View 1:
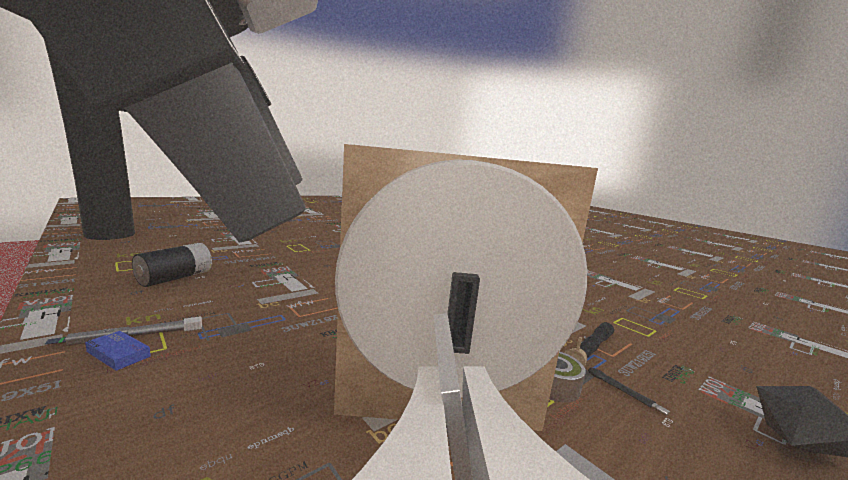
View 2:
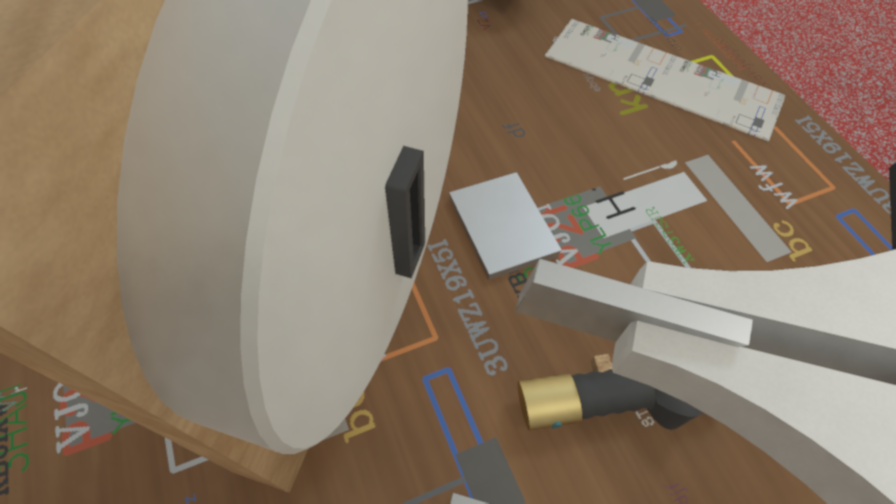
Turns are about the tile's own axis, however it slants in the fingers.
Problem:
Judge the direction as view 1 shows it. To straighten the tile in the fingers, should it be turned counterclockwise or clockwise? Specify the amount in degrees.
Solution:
clockwise, 9 deg
